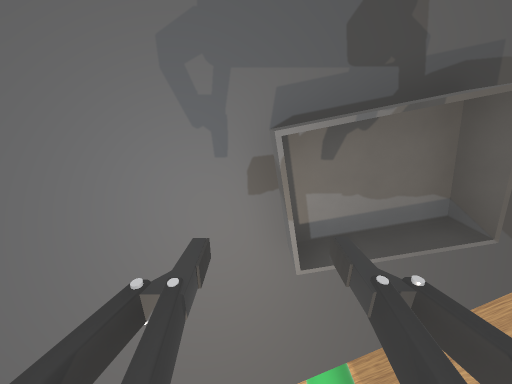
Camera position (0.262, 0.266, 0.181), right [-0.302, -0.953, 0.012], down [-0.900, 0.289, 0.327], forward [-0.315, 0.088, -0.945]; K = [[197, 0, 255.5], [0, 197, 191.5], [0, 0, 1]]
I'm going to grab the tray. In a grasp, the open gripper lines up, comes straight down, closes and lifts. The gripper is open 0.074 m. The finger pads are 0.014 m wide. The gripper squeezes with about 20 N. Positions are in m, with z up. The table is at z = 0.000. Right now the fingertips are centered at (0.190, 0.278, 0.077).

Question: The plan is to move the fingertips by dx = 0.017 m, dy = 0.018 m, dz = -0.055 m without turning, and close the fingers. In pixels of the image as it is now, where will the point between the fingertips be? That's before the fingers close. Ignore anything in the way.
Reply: (239, 198)

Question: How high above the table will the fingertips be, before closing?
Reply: 0.022 m

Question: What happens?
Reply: A finger hits the tray on the way in.

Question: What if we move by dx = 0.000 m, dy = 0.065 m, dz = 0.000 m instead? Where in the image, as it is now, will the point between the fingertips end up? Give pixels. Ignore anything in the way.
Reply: (174, 273)

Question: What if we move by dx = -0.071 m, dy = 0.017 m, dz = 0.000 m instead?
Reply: (274, 331)
